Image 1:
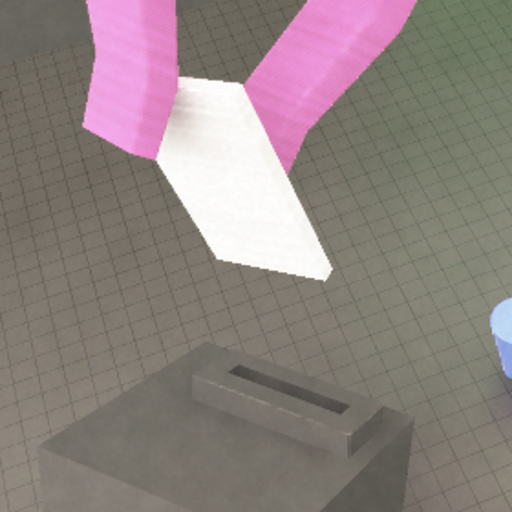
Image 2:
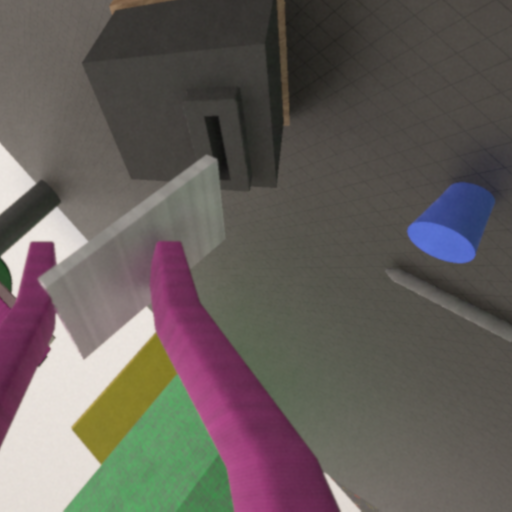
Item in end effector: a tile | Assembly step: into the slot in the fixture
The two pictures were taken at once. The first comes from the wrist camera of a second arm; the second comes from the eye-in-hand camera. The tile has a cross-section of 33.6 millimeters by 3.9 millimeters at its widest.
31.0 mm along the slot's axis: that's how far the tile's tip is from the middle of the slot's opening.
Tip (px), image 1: (274, 264)
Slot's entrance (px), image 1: (288, 388)
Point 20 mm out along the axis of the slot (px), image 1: (292, 322)
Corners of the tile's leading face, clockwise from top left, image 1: (225, 248), (332, 269), (325, 281), (217, 259)
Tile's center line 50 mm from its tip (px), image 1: (190, 114)
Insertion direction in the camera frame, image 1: [-0.15, 0.86, 0.49]
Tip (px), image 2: (217, 199)
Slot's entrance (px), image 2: (218, 150)
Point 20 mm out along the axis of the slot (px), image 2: (208, 191)
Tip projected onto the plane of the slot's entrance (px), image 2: (232, 130)
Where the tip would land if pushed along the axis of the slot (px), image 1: (269, 367)
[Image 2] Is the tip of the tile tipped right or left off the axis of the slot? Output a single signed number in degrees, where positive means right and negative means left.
31
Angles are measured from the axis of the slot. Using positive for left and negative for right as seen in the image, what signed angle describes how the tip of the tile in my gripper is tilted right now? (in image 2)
-31°
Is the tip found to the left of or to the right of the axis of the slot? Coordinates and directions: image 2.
Right
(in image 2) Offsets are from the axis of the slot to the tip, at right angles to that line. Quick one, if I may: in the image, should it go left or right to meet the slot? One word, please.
left
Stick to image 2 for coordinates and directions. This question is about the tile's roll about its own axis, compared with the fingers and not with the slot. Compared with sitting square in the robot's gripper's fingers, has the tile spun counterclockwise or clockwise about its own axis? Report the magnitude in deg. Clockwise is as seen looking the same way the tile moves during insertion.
Counterclockwise, 26 degrees
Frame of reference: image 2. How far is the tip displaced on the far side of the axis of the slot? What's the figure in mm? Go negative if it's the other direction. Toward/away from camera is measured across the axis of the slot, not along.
-11.5
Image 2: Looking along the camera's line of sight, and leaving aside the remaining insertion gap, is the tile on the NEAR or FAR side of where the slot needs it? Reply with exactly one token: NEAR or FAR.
NEAR
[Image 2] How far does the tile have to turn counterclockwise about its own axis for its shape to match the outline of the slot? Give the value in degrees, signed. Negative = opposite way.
0
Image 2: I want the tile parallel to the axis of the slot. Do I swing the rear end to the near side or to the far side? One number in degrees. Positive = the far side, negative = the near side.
0
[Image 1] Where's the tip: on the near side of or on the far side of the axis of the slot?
Far side
